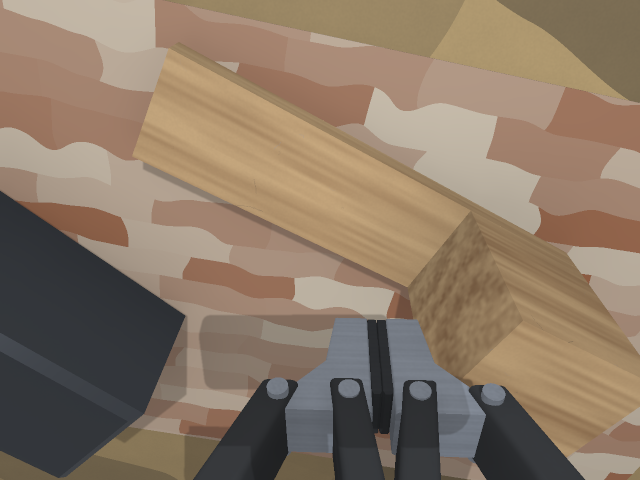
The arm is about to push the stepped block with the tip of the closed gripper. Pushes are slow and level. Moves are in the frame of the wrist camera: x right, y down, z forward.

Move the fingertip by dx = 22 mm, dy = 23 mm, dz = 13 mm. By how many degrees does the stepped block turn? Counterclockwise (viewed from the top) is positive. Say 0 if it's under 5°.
22

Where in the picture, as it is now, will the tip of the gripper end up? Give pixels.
[445, 407]

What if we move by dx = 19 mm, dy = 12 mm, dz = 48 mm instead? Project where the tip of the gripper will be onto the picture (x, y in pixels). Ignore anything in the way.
[411, 344]
